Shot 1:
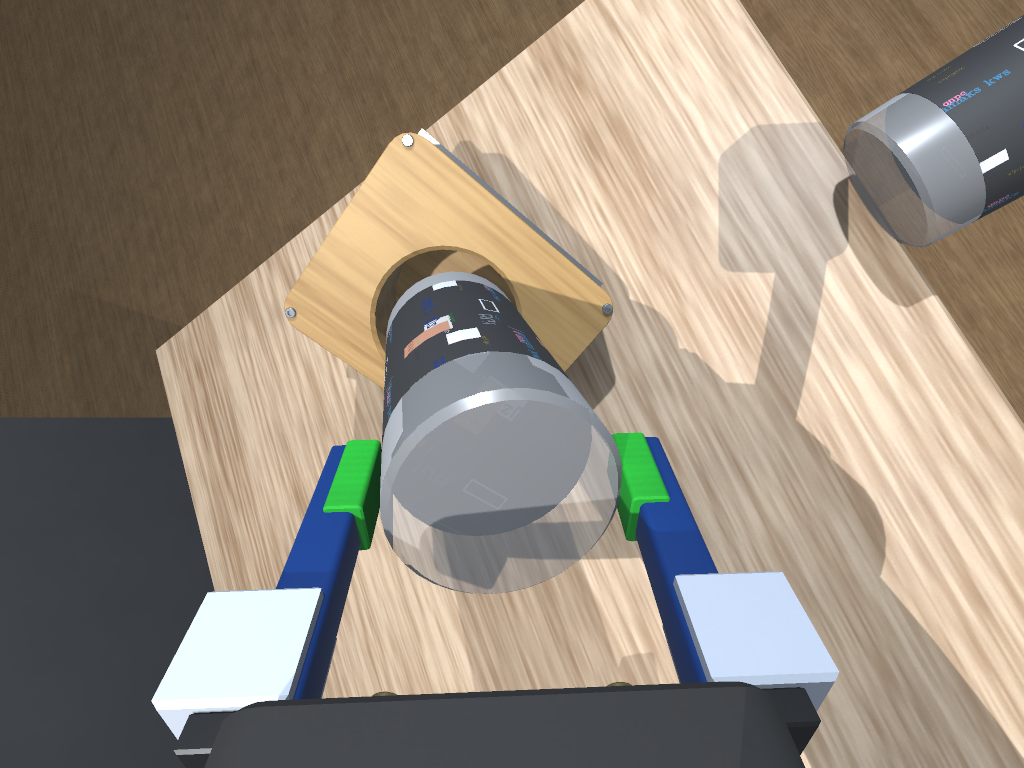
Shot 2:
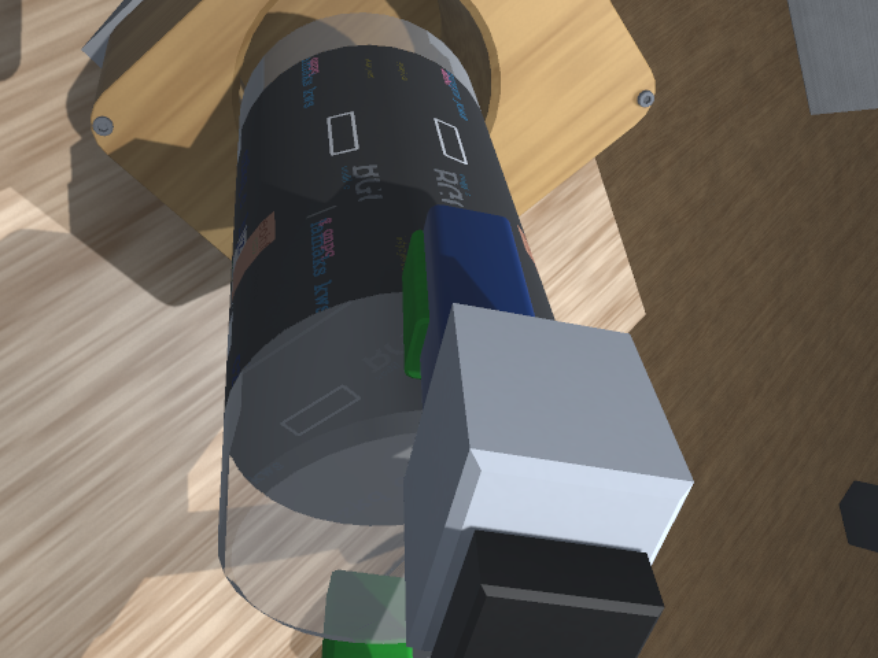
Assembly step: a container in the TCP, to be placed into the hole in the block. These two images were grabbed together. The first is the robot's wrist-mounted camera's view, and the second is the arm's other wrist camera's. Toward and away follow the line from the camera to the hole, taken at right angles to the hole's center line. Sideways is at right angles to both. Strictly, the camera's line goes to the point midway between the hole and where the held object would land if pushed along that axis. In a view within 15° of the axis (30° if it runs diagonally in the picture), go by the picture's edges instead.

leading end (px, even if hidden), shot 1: (454, 336)
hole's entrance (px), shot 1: (447, 323)
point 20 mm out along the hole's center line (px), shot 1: (443, 335)
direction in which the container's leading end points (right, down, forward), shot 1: [-0.20, -0.40, 0.89]
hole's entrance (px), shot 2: (370, 99)
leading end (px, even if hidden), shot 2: (360, 124)
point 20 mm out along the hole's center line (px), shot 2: (385, 127)
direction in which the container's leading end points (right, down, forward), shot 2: [-0.13, -0.68, 0.72]
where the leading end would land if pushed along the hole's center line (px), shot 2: (354, 111)
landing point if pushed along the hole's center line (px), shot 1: (455, 331)
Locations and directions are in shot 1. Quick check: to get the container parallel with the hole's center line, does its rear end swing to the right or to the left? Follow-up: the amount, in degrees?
left, 10.1°
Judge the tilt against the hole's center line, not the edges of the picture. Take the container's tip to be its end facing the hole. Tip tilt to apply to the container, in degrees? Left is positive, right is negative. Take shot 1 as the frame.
-10.1°
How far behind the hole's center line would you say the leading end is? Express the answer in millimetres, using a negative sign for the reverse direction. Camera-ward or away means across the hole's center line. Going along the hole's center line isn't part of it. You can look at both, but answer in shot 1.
2.4
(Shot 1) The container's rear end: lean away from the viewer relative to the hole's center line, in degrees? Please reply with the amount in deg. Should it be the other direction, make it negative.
0.5
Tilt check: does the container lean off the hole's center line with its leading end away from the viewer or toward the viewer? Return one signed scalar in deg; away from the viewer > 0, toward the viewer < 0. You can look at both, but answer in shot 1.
-0.5
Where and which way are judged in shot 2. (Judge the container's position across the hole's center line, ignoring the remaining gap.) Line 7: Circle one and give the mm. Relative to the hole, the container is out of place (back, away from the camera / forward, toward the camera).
Back, away from the camera, 1.0 mm
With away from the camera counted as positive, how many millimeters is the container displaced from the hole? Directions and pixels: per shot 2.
1.0 mm
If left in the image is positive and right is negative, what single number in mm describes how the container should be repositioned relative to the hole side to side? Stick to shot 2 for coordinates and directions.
-5.4 mm
